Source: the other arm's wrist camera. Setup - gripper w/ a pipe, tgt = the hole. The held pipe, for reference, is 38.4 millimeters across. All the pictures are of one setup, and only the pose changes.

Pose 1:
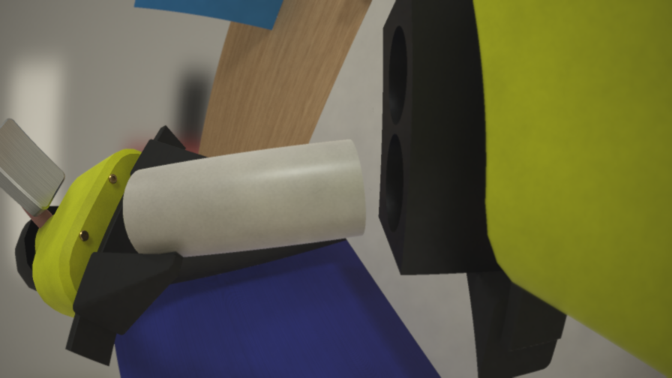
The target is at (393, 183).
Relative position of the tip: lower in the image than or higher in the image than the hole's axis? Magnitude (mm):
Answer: 2 mm lower
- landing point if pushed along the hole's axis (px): (392, 188)

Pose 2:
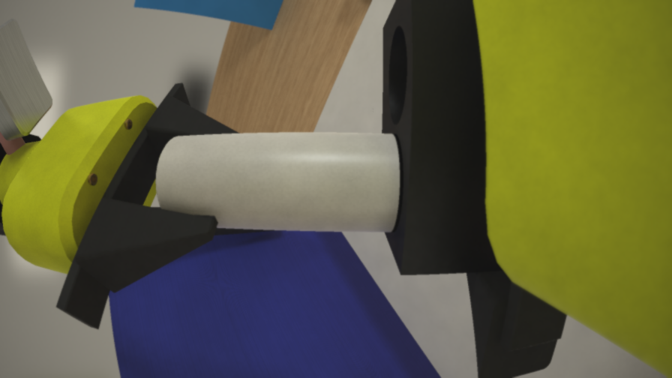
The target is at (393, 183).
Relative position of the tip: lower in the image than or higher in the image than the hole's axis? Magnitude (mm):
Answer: 0 mm
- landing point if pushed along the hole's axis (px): (393, 183)

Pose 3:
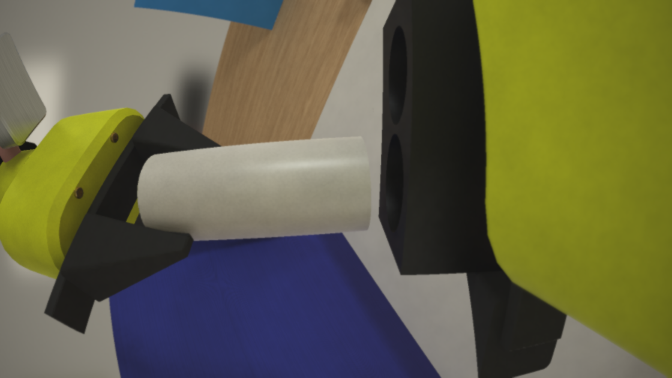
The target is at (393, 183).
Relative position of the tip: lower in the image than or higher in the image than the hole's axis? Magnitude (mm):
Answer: 0 mm
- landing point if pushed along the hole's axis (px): (390, 184)

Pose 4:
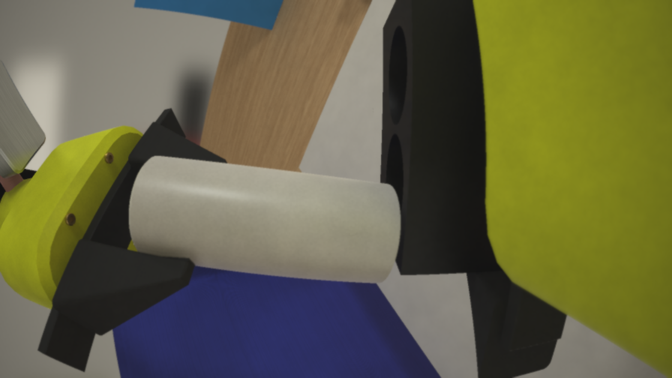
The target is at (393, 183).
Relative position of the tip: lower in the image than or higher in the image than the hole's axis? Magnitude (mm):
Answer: 20 mm lower
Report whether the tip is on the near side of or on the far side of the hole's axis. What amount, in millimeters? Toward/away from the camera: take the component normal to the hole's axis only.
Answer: 2 mm to the near side
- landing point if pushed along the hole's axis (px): (393, 233)

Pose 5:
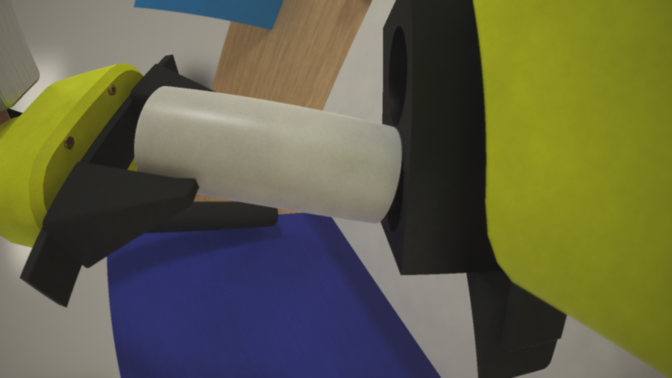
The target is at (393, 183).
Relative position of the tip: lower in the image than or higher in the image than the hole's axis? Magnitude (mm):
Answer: 3 mm higher
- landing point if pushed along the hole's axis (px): (393, 175)

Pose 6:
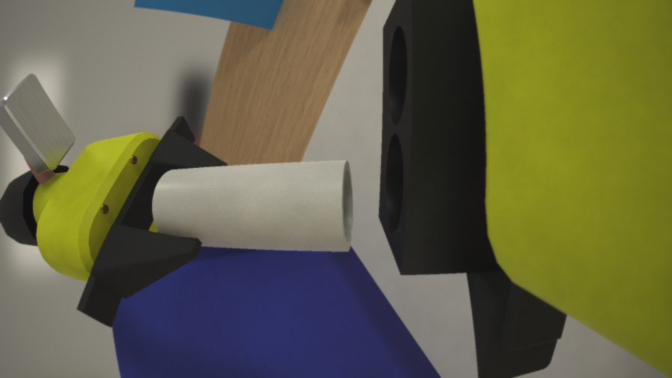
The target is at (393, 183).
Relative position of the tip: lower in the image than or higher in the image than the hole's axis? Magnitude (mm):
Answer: 10 mm lower
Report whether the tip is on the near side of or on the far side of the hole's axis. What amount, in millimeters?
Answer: 10 mm to the far side
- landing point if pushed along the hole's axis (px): (388, 206)

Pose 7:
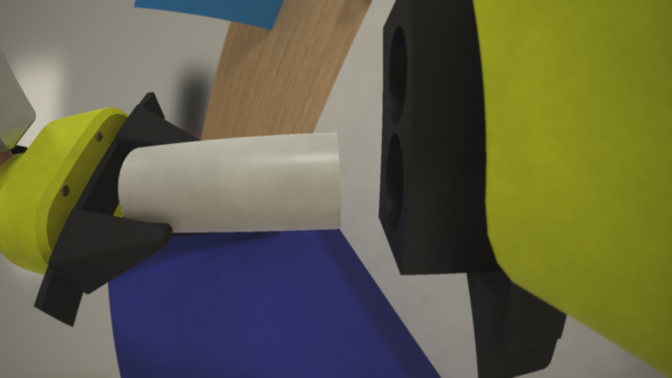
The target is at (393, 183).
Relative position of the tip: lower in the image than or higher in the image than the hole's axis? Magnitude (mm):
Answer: 1 mm higher
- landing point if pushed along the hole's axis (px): (391, 181)

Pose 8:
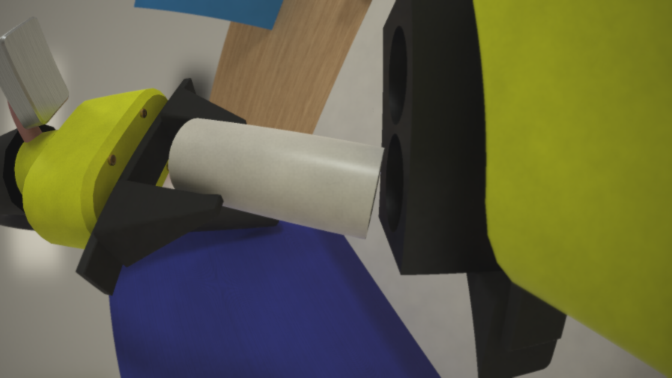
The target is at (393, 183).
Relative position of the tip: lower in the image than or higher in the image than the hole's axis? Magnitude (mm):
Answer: 4 mm lower
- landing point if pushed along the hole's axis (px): (390, 194)
